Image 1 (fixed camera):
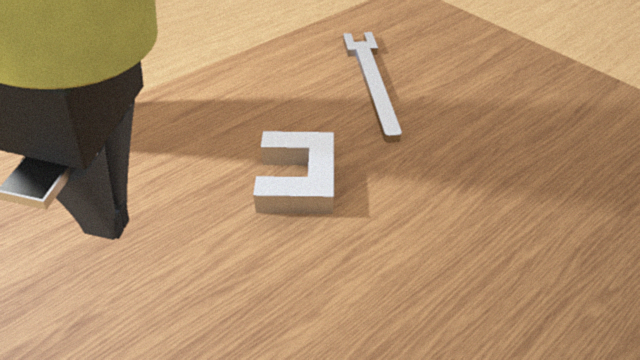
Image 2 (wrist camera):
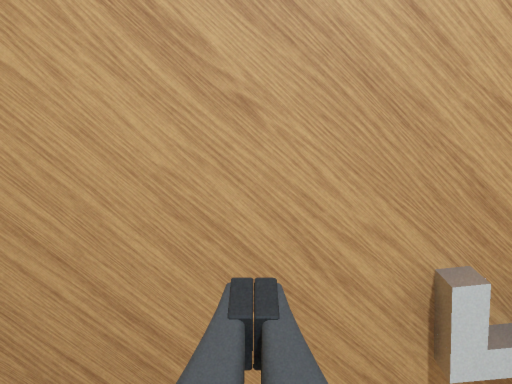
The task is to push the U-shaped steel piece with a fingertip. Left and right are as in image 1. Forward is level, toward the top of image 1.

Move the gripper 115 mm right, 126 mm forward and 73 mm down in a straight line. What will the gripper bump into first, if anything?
Nothing
